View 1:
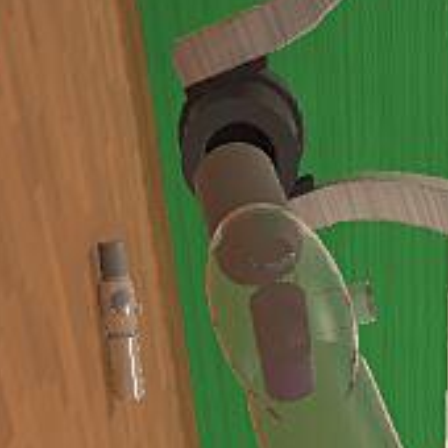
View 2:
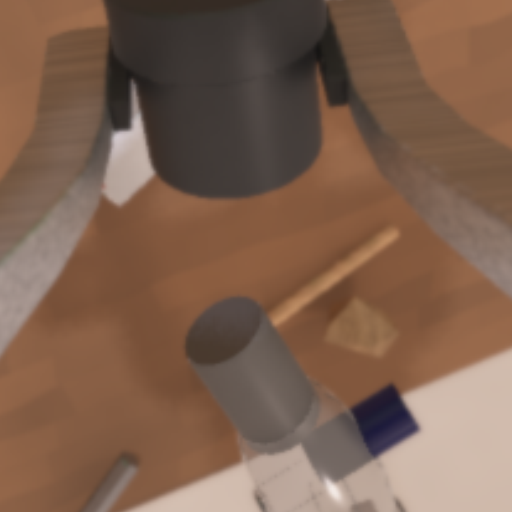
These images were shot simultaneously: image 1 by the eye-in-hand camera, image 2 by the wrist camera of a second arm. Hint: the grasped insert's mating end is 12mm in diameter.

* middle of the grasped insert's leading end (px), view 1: [233, 178]
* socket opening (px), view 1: [240, 160]
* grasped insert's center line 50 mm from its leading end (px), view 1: [320, 421]
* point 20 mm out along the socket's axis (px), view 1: [237, 195]
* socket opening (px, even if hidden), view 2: [234, 141]
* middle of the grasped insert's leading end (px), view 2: [222, 329]
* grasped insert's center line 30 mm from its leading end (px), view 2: [319, 472]
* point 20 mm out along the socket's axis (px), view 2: [252, 265]
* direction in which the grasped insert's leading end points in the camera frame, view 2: [-0.48, -0.80, -0.35]
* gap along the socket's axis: 29.0 mm
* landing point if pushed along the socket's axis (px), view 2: [192, 156]
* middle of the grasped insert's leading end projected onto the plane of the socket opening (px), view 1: [237, 128]
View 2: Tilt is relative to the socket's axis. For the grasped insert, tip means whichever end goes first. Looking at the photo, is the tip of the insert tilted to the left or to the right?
To the left.
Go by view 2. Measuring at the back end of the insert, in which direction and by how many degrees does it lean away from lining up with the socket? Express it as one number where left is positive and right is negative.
-20°
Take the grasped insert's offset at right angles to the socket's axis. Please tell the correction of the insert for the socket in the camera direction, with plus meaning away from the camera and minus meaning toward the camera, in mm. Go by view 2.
+1.5 mm
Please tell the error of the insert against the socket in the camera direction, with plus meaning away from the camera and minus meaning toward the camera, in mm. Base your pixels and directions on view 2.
-1.5 mm
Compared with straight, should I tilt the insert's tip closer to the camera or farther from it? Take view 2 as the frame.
Closer to the camera.
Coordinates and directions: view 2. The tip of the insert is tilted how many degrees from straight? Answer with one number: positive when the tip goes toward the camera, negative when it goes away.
-6°
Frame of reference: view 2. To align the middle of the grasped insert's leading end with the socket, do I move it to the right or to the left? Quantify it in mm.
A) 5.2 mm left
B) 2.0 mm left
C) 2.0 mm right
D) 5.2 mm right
D
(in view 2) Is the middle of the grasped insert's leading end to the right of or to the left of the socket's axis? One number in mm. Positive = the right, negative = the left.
-5.2
